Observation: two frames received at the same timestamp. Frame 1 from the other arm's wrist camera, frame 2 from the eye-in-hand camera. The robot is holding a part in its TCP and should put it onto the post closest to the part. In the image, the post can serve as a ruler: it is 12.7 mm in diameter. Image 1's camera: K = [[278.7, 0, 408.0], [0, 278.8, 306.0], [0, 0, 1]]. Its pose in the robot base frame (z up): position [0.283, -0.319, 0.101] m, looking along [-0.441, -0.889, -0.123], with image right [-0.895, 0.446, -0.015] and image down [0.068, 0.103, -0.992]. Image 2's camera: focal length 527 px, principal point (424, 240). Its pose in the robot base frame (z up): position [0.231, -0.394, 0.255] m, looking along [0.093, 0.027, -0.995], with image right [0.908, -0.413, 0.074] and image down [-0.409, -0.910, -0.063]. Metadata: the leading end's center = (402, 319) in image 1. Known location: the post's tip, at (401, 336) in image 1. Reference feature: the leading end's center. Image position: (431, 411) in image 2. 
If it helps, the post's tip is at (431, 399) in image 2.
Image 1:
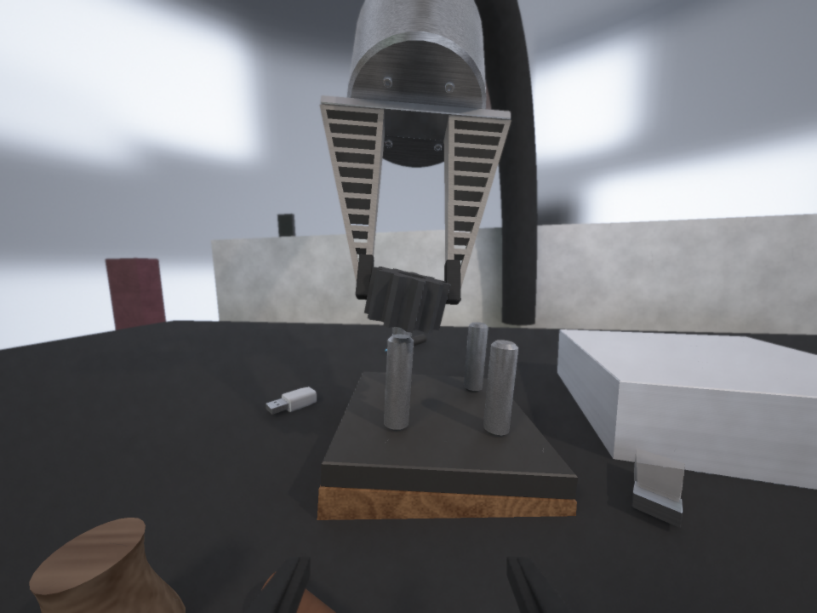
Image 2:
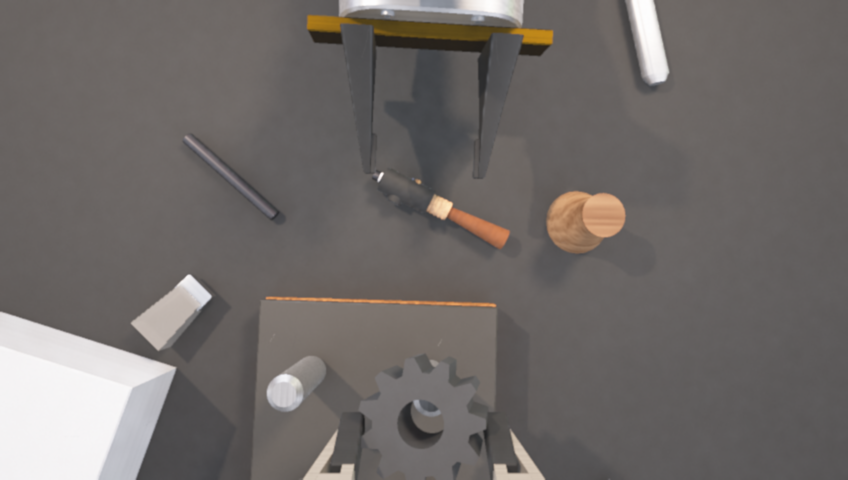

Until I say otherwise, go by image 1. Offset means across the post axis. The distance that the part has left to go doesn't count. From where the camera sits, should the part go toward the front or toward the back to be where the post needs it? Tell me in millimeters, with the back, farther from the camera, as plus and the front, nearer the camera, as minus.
-2.1 mm

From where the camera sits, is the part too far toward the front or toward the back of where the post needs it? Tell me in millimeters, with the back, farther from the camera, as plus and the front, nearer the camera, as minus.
+2.1 mm

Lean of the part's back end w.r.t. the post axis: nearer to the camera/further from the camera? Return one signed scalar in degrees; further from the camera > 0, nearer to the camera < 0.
-5

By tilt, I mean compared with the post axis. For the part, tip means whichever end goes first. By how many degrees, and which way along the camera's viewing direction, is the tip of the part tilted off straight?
5° away from the camera

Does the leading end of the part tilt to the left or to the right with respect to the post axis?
left

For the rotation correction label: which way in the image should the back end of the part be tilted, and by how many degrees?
Left, 9°
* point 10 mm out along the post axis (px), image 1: (402, 316)
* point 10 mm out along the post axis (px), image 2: (431, 406)
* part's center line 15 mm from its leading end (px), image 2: (424, 419)
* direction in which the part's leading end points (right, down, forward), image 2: [0.16, 0.15, 0.98]
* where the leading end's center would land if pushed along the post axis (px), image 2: (431, 405)
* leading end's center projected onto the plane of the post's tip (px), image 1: (401, 335)

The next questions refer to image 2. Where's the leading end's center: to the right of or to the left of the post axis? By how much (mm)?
0.1 mm left

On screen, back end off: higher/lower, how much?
Higher, 5°

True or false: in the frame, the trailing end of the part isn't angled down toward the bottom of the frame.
True
